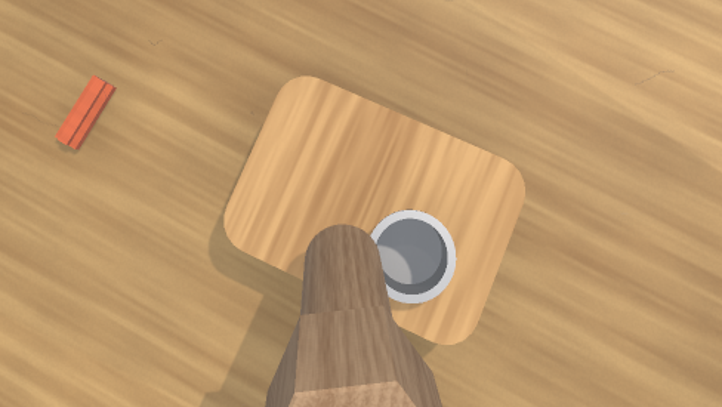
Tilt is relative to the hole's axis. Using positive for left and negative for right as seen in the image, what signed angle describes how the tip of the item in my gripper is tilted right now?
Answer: 4°
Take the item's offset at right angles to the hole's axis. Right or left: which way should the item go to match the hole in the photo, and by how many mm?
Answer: Right, 18.2 mm
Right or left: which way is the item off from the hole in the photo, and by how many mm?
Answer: Left, 18.2 mm
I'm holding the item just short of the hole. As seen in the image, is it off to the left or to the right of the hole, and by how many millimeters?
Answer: To the left, 18.2 mm
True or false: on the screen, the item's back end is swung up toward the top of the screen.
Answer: False
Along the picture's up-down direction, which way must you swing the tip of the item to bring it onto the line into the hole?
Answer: Downward
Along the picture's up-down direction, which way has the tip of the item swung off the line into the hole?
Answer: Upward
